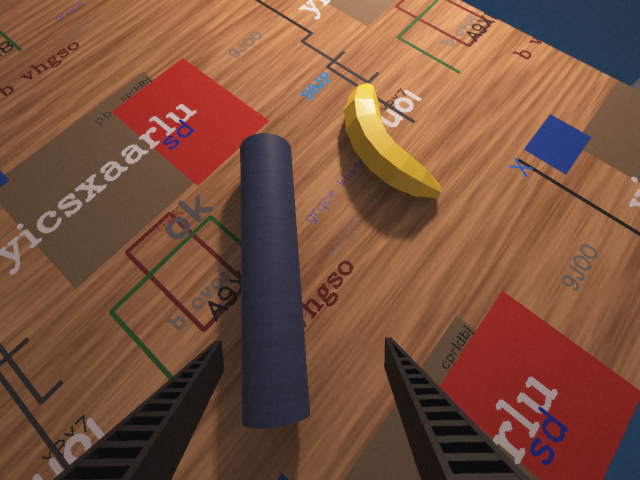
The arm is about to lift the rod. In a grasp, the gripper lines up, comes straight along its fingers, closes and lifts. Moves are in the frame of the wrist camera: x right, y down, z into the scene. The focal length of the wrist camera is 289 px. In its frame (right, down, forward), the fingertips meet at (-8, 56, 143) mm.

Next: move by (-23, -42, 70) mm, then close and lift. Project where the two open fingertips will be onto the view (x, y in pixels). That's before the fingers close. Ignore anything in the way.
(224, 260) and (332, 258)

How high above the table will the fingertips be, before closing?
15 mm

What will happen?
It's held firmly, and lifts cleanly.

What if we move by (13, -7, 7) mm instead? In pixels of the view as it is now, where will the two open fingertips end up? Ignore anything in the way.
(252, 336) and (406, 333)

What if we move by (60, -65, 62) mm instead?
(336, 228) and (449, 226)

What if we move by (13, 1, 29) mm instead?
(262, 337) and (396, 334)
